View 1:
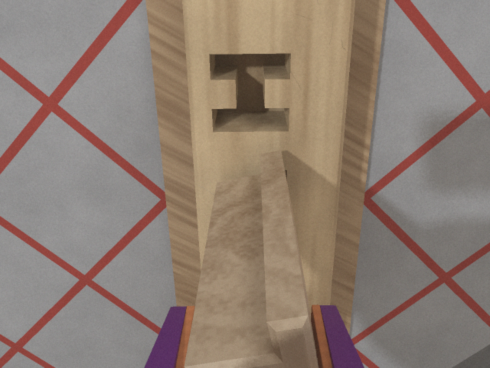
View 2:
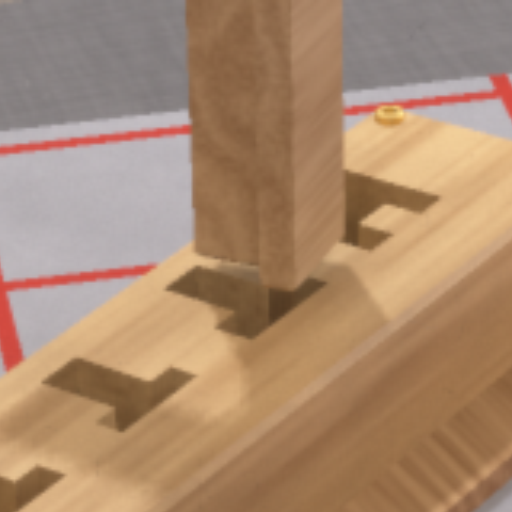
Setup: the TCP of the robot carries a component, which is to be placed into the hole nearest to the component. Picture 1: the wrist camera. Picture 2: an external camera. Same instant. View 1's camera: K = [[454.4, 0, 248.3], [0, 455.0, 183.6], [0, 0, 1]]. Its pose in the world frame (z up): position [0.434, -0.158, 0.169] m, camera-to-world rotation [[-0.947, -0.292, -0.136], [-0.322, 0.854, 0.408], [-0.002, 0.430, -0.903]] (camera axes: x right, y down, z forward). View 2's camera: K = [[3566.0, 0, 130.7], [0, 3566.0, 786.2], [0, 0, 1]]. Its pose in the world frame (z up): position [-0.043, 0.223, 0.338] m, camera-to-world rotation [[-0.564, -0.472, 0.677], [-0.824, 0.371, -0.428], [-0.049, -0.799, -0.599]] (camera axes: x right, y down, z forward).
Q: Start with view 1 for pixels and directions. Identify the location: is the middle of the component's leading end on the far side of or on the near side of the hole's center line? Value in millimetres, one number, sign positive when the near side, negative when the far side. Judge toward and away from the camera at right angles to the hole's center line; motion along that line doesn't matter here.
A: 8
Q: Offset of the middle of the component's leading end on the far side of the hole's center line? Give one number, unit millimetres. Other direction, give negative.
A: -8
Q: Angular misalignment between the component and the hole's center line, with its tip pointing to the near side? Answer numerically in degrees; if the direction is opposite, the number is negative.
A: -1.1
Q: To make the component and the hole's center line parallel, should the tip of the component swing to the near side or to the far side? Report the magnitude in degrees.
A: Near side, 1.1°
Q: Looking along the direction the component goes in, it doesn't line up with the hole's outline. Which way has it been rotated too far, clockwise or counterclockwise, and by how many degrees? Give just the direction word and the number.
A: counterclockwise 11.2
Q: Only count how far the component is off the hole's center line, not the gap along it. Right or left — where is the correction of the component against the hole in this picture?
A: Left
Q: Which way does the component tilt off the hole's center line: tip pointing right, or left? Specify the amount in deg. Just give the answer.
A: Right, 0.3°
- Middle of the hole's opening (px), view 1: (251, 202)
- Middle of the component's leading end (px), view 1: (253, 186)
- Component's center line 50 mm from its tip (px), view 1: (253, 280)
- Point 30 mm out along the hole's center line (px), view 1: (251, 252)
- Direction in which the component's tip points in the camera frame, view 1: [0.01, -0.41, 0.91]
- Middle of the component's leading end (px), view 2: (262, 257)
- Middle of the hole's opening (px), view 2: (234, 293)
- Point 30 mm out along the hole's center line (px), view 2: (229, 138)
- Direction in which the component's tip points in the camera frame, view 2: [0.04, 0.81, 0.58]
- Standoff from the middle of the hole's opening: 4 mm
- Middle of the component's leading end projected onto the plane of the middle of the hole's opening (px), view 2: (262, 276)
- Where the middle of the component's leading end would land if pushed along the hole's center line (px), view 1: (253, 181)
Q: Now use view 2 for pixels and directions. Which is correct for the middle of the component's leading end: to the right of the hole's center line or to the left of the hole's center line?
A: Right
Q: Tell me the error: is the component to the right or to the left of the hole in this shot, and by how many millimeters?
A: To the right, 5 millimeters
